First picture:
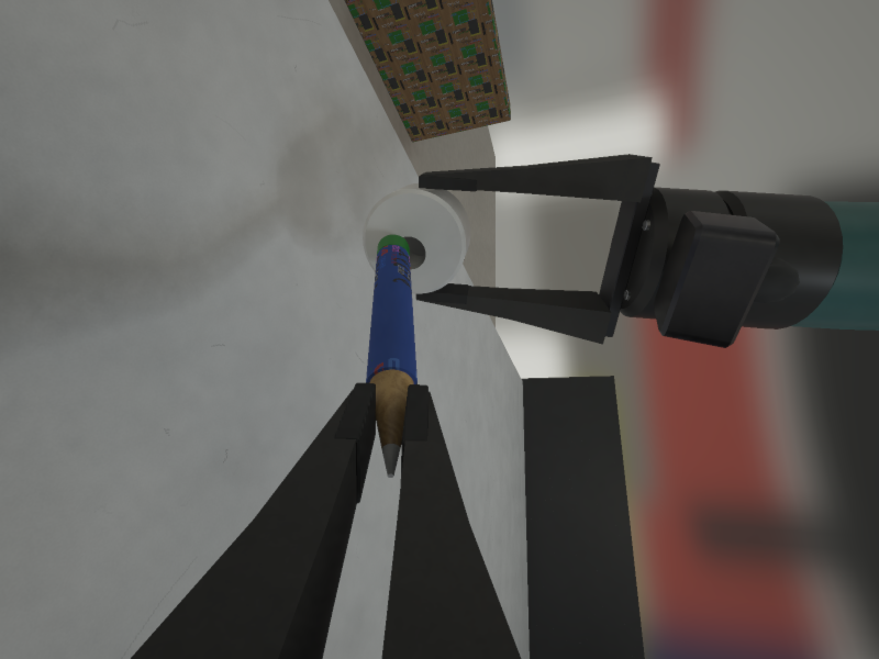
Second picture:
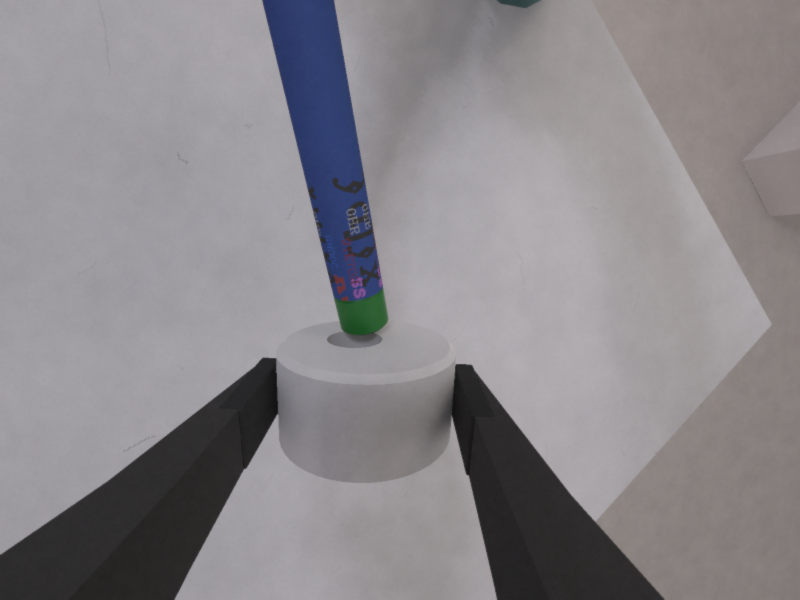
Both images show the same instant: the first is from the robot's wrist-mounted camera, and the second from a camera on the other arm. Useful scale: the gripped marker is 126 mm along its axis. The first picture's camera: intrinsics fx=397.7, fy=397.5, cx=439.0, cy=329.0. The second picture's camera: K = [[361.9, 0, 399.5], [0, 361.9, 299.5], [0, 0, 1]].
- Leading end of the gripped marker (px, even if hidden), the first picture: [393, 248]
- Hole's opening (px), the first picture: [409, 253]
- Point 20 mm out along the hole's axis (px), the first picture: [399, 264]
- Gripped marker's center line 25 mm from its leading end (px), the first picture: [393, 272]
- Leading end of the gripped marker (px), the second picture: [365, 324]
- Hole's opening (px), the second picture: [354, 338]
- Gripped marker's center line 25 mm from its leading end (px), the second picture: [350, 250]
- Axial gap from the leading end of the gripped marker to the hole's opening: 2.5 mm
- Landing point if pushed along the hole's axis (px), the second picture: [365, 331]
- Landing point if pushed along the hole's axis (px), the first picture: [394, 247]
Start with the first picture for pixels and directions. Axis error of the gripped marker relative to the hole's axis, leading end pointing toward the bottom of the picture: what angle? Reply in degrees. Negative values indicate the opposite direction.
-10
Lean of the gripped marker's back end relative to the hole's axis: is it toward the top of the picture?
No
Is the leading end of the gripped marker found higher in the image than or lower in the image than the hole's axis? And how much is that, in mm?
Higher, 2.8 mm
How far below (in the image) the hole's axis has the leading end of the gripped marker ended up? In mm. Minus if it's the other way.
-2.8
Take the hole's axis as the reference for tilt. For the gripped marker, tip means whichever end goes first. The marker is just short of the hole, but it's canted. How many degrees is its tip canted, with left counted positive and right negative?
+14°
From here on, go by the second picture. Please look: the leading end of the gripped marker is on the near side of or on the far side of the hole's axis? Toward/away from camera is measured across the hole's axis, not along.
Far side
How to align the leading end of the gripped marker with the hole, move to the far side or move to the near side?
Near side
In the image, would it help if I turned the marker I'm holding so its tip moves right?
No
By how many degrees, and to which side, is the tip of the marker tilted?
11° to the right
